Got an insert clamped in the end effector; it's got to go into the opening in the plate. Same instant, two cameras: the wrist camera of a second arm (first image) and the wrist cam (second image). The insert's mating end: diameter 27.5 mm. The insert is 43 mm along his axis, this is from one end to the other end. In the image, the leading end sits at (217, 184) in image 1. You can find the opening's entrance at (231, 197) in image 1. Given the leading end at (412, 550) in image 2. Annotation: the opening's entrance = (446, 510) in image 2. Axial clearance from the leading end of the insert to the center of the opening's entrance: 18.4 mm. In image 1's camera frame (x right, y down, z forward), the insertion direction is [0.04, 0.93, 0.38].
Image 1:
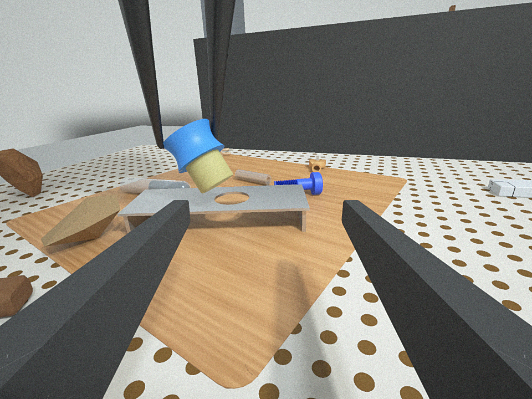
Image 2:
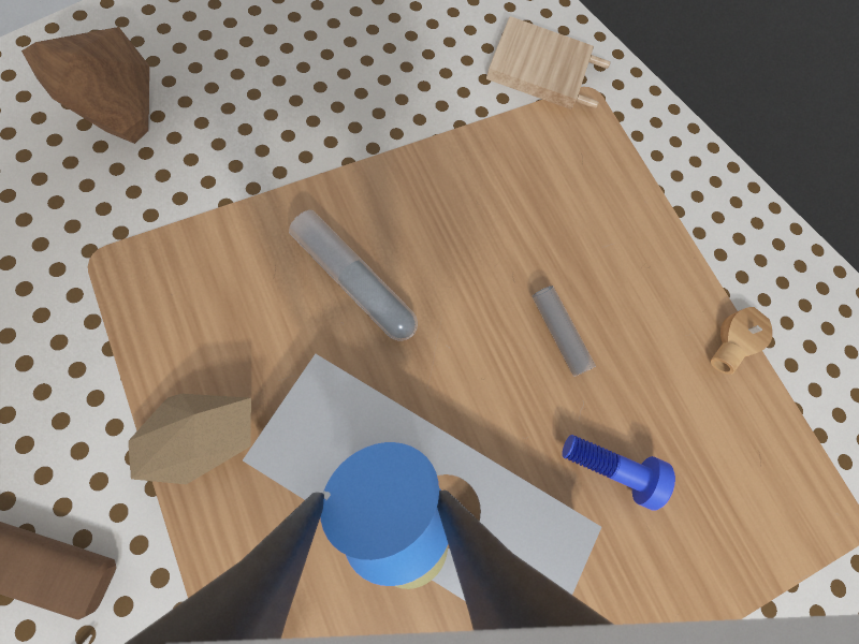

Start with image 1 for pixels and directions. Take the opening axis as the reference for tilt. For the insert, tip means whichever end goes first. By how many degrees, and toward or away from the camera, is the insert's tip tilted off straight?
23 degrees, toward the camera.
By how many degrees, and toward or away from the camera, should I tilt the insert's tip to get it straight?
23 degrees, away from the camera.
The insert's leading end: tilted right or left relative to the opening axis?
right
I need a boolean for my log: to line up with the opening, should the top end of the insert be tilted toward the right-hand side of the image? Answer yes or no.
yes
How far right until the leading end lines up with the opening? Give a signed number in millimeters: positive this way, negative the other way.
+9.9
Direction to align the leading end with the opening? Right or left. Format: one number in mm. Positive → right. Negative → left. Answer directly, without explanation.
+9.9
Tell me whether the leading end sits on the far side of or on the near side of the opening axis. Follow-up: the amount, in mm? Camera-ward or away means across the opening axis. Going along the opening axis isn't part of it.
near side, 17.1 mm
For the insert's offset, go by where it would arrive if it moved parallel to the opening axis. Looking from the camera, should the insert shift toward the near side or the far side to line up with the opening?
Far side
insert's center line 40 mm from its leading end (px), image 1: (188, 137)
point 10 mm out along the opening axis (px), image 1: (230, 186)
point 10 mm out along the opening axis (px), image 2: (449, 512)
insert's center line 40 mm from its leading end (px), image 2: (381, 500)
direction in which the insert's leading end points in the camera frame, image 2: [0.22, 0.70, 0.68]
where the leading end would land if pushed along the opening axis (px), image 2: (409, 543)
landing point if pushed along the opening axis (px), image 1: (220, 207)
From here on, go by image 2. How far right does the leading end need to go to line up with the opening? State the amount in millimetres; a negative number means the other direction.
+15.2
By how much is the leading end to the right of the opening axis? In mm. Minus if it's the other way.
-15.2
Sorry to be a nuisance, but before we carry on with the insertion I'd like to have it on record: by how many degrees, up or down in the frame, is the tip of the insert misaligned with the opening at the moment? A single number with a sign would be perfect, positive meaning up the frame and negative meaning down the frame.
-29°
